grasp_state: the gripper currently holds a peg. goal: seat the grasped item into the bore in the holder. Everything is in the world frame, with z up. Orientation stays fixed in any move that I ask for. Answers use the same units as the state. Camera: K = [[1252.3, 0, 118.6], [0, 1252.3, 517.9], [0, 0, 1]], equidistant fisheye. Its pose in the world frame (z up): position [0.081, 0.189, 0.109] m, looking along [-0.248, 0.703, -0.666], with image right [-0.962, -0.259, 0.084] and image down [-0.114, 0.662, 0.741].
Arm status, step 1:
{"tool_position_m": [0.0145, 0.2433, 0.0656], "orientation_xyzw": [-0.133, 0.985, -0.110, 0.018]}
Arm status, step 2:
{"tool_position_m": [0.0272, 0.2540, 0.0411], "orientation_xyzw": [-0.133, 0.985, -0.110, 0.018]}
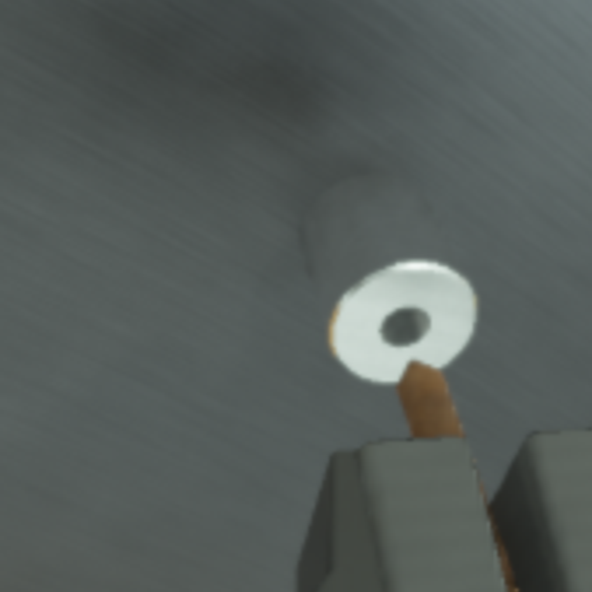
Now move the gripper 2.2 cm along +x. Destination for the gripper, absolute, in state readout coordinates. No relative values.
[0.0492, 0.2540, 0.0411]
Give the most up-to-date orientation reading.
[-0.133, 0.985, -0.110, 0.018]
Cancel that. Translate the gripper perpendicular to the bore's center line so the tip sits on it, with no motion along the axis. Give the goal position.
[0.0255, 0.2551, 0.0411]
